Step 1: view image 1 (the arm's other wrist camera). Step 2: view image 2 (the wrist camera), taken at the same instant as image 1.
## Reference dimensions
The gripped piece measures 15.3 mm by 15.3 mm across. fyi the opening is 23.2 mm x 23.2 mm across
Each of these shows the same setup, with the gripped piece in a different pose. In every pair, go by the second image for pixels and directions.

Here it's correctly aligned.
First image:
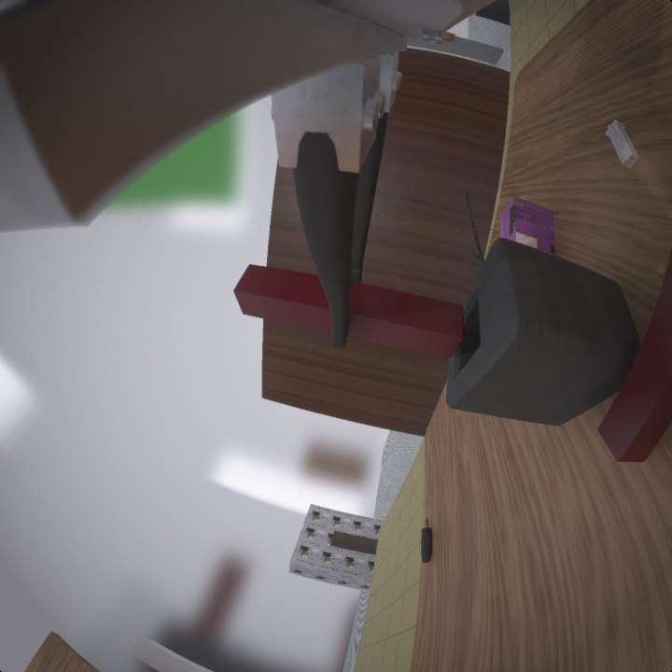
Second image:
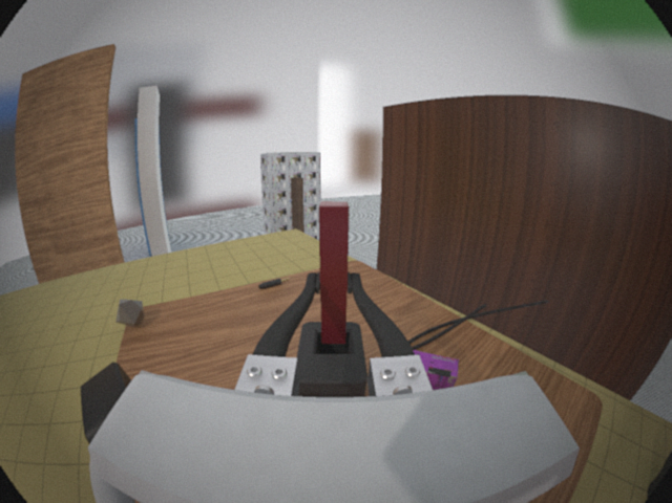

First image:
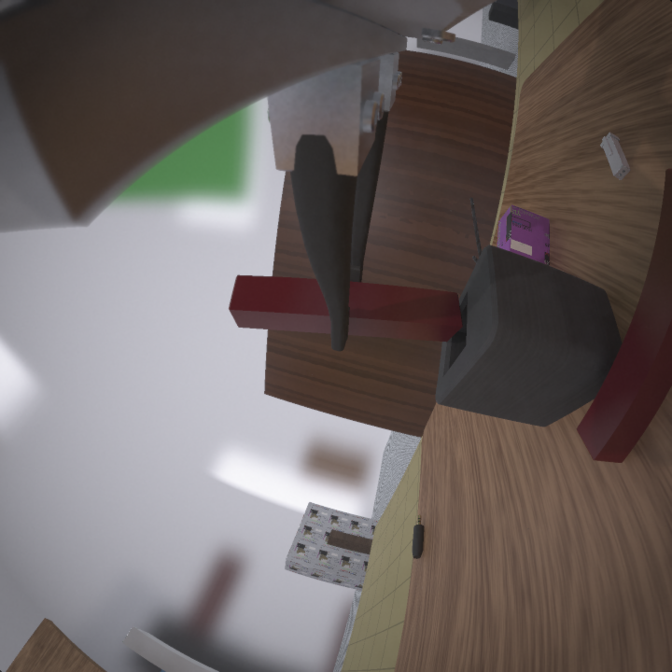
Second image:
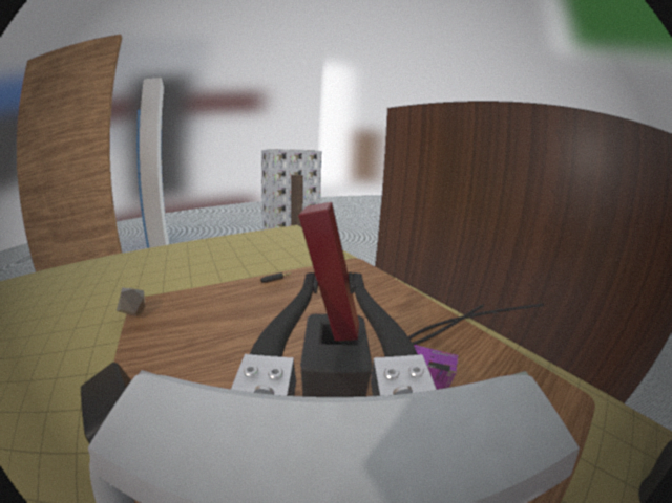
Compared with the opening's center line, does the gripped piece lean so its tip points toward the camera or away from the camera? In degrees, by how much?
Away, 5°
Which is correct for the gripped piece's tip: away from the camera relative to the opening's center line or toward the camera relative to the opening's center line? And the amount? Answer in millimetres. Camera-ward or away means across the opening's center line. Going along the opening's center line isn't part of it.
Toward, 3.1 mm
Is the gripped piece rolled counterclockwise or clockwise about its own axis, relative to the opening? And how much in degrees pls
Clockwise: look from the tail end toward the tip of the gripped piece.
Clockwise, 8°
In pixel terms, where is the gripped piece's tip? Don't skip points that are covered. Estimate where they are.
(347, 332)
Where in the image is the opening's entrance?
(338, 332)

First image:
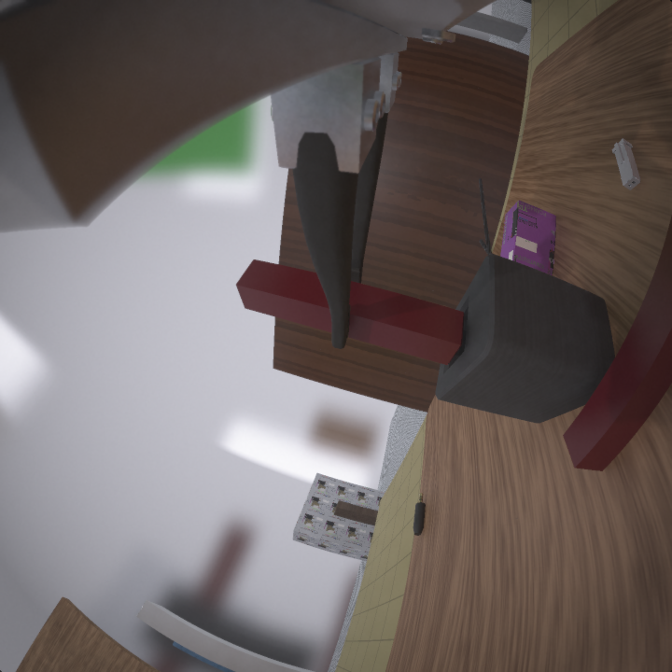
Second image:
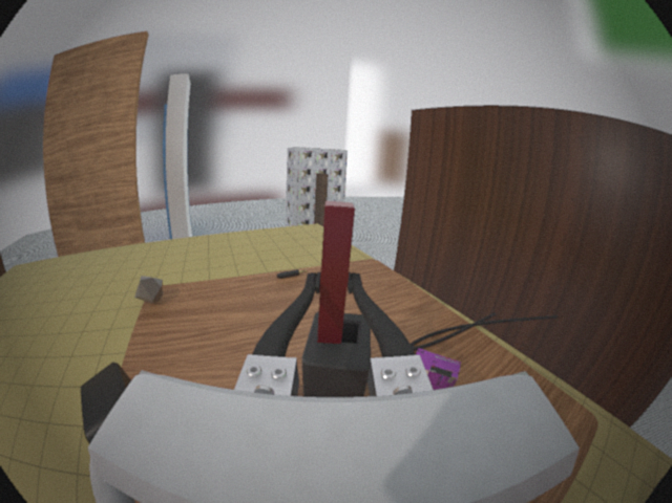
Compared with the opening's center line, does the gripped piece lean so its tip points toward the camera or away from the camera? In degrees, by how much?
0°
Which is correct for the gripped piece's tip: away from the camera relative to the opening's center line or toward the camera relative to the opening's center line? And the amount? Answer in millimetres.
Toward, 11.9 mm
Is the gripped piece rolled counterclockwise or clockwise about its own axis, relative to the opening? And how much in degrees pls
Counterclockwise, 6°
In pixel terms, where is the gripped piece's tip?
(329, 336)
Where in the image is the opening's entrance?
(343, 330)

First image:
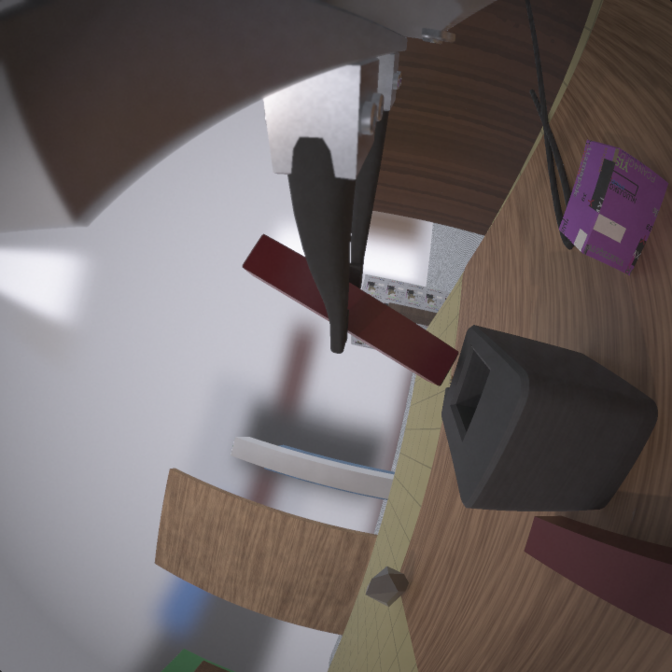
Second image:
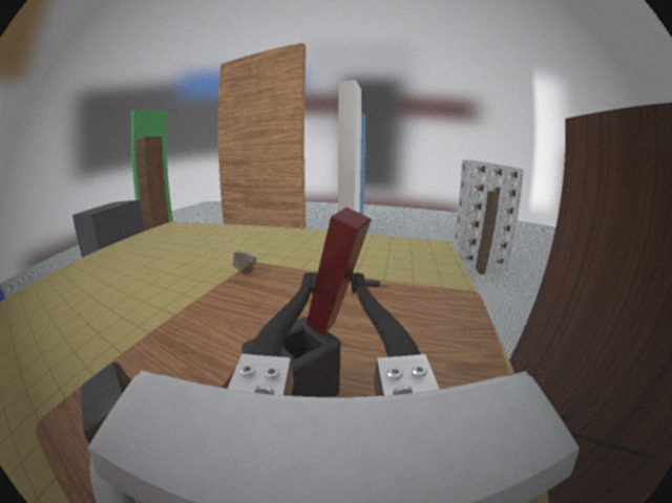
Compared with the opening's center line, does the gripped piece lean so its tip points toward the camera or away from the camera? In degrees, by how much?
Away, 18°
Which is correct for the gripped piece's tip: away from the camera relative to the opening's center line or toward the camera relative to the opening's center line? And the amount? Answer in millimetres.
Away, 10.6 mm
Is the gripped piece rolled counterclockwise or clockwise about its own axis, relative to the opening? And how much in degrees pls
Counterclockwise, 19°
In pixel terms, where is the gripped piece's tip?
(320, 324)
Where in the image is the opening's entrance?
(300, 341)
